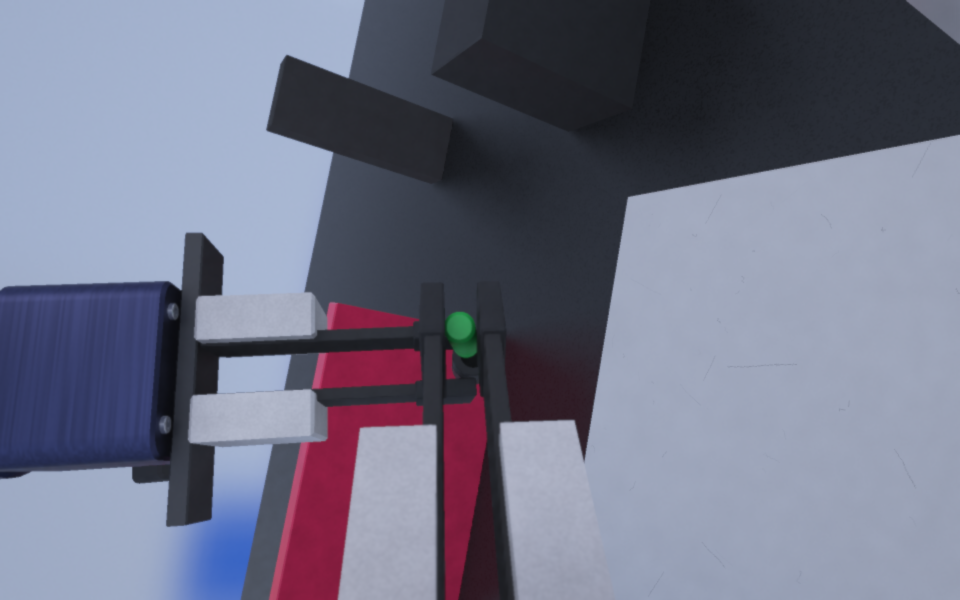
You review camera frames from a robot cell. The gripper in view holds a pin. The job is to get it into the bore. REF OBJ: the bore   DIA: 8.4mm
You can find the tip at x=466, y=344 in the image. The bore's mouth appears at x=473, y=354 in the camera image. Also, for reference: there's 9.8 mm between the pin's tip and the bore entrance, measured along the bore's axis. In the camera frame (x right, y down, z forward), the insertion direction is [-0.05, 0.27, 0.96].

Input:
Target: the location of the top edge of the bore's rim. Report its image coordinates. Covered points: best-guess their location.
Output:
x=473, y=341
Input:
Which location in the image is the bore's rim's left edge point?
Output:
x=460, y=354
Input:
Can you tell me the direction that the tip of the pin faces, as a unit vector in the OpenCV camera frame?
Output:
[0.02, 0.19, 0.98]
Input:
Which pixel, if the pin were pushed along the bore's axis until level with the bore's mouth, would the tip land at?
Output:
x=465, y=350
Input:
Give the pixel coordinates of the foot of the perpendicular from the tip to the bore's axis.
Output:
x=474, y=348
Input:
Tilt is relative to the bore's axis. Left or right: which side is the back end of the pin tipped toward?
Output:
Left
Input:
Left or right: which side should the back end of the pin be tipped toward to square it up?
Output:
Right
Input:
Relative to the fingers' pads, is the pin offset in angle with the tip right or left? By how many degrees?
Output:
Right, 4 deg
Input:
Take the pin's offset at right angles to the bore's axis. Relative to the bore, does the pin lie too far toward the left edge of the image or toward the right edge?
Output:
It lies too far toward the left edge.
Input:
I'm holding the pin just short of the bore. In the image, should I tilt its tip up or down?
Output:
Down
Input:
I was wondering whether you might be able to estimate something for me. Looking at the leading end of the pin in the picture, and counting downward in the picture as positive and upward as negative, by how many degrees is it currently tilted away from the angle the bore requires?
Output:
-5°
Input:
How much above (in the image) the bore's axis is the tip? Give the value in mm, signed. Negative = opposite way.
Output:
1.3
